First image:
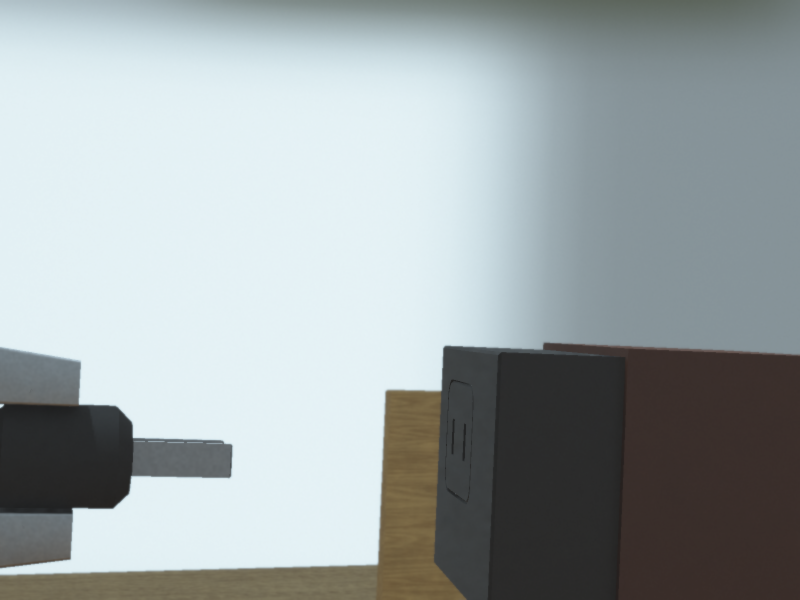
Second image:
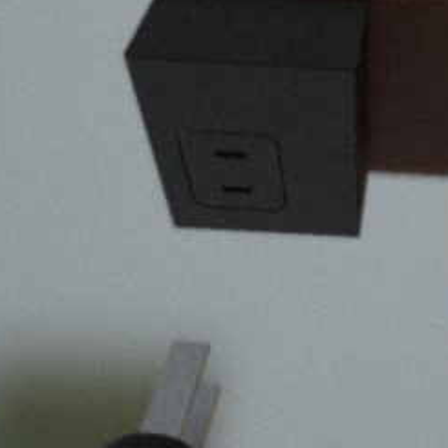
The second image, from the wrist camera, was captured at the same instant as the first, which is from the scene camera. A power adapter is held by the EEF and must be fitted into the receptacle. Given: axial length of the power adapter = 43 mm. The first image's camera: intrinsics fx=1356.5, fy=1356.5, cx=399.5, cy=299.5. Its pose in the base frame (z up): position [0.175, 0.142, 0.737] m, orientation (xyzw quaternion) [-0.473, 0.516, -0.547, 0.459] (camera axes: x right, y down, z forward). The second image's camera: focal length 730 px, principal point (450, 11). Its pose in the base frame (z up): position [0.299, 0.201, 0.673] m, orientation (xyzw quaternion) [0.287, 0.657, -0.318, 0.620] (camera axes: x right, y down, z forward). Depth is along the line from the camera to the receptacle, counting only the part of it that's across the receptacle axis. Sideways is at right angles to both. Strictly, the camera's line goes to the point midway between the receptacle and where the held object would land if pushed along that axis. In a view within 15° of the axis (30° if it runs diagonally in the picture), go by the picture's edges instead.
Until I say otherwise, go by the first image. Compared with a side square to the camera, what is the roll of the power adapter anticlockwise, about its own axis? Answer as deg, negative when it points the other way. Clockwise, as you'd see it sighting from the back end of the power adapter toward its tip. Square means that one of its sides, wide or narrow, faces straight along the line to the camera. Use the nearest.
-4
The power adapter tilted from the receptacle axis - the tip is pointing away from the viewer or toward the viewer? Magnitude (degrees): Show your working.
If it were straight, the power adapter would be seen about 90° from end-on
It's seen about 83° from end-on
Its back end leans 90 - 83 = 7° toward the viewer, so its tip points away from the viewer
Final answer: Away, 7°
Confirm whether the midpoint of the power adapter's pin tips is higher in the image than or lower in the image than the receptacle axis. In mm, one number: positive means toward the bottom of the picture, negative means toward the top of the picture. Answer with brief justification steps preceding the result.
Tip at (227, 458), receptacle at (458, 439)
Gap along the axis ≈ 44.6 mm
Pushed straight in, it lands at (459, 465)
Its miss has a component of 26.1 px toward the bottom of the picture
Scale that way ≈ 5.18 px/mm
Offset = 26.1 / 5.18 = 5.0 mm
Final answer: +5.0
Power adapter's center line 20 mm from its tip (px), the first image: (119, 456)
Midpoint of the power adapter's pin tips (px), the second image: (198, 364)
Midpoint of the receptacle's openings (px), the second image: (234, 172)
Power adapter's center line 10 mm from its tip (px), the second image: (179, 420)
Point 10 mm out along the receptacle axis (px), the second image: (222, 209)
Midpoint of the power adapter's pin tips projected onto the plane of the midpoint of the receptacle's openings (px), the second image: (254, 166)
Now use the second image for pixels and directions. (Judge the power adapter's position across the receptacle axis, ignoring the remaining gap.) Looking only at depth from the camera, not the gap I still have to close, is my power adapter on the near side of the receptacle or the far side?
It's on the near side.
